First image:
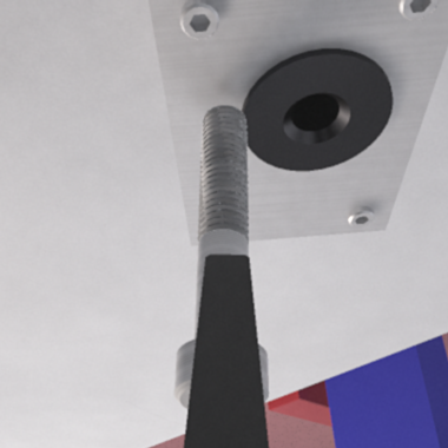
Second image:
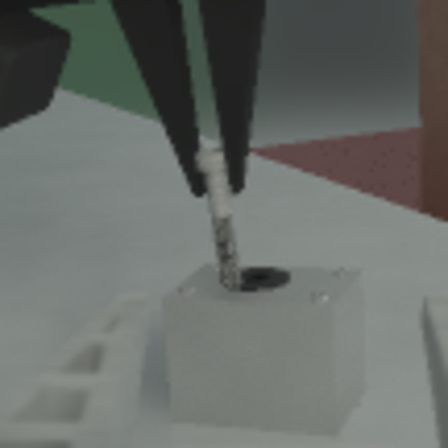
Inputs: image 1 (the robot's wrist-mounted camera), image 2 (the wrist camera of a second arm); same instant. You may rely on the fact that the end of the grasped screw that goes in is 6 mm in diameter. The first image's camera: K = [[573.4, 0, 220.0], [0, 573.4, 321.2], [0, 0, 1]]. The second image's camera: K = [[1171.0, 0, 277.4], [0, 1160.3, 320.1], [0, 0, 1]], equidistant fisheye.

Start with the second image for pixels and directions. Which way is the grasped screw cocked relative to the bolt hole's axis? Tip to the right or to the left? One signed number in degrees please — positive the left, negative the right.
-5
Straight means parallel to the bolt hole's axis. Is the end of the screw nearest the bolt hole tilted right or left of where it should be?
right
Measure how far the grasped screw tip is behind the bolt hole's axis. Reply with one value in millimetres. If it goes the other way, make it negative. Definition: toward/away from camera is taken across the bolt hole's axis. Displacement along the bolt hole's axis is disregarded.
-11.0
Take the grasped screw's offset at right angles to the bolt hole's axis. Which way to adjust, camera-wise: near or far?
Far.
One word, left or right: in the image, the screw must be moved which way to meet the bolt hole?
right
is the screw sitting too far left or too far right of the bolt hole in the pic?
too far left
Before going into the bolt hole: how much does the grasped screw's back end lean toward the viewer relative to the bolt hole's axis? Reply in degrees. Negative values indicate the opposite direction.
+2
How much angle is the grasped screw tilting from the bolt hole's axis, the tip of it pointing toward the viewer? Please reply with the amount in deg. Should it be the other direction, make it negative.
-2
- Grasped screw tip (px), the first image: [224, 121]
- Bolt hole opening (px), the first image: [316, 119]
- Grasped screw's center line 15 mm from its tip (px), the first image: [223, 207]
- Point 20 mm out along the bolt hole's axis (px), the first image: [338, 238]
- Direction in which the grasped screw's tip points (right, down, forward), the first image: [0.01, -0.86, 0.51]
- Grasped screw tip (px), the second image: [231, 283]
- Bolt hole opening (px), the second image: [255, 277]
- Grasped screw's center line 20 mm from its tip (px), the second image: [221, 218]
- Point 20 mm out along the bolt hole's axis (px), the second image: [251, 212]
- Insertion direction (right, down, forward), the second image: [0.05, 0.94, 0.33]
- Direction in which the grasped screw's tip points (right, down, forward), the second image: [0.13, 0.92, 0.37]
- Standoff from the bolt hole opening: 1.8 mm
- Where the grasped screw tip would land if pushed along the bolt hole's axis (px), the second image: [232, 289]
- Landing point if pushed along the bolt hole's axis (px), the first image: [223, 112]
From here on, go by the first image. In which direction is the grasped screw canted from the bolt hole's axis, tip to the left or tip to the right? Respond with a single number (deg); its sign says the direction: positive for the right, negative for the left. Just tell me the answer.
+3
